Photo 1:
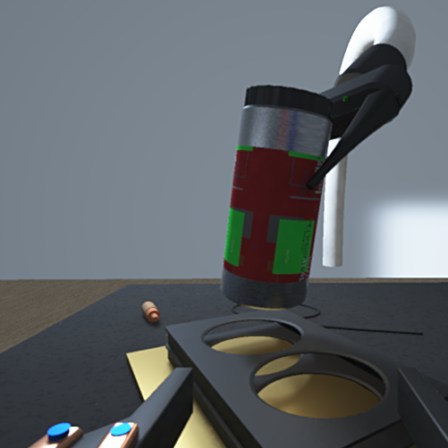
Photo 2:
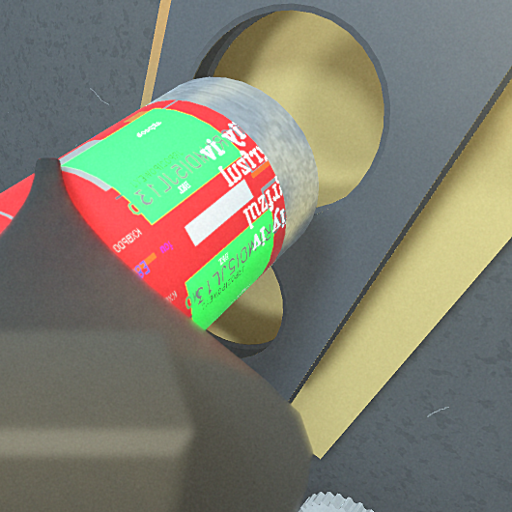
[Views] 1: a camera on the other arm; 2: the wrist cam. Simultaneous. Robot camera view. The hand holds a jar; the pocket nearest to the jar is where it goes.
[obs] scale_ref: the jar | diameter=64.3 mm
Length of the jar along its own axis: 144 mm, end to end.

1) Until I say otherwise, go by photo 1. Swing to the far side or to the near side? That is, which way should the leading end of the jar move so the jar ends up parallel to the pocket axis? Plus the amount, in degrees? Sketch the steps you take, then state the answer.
If it were straight, the jar would be seen about 76° from end-on
It's seen about 70° from end-on
Its rear end leans 76 - 70 = 6° to the near side, so its leading end points to the far side
So: 6 deg to the near side
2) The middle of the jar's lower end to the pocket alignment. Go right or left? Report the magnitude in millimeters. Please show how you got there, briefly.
Leading end at [263, 293], pocket at [253, 333]
Gap along the axis ≈ 31.4 mm
Pushed straight in, it lands at [262, 334]
Its miss has a component of 9.6 px right
Scale that way ≈ 1.32 px/mm
Offset = 9.6 / 1.32 = 7.3 mm
So: 7.3 mm left
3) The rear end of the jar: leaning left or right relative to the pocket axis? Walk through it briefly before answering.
Leading end at [263, 293]
50 mm back along its center line: [272, 228]
If it were straight, that would be at [264, 227]
The difference has a component of 7.7 px right
At about 1.35 px/mm, that's 7.7 / 1.35 = 5.7 mm
Its rear end leans asin(5.7 / 50) = 7° that way, so its leading end points left
So: Right
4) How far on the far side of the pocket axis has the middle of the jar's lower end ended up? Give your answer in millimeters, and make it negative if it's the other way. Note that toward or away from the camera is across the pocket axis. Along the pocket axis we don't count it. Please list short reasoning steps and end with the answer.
Photo 1: leading end at [263, 293], pocket at [253, 333]
Photo 2: leading end at [223, 172], pocket at [268, 126]
Let g be the gap along the axis, d the offset away from photo 1's camera, and s the offset to the right in photo 1
s ≈ 7.3 mm
In photo 1 it looks 28.3 mm out along the axis: 0.94 g + 0.34 d = 28.3
In photo 2 it looks 17.3 mm out along the axis: 0.51 g - 0.81 d - 0.27 s = 17.3
Solving: g = 31.5 mm, d = -3.9 mm
So: -3.9
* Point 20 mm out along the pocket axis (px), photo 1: [253, 307]
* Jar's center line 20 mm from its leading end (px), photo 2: [187, 201]
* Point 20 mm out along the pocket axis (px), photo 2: [237, 140]
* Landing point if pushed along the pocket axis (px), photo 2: [272, 148]
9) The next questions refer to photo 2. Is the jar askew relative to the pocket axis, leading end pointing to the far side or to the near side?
Near side
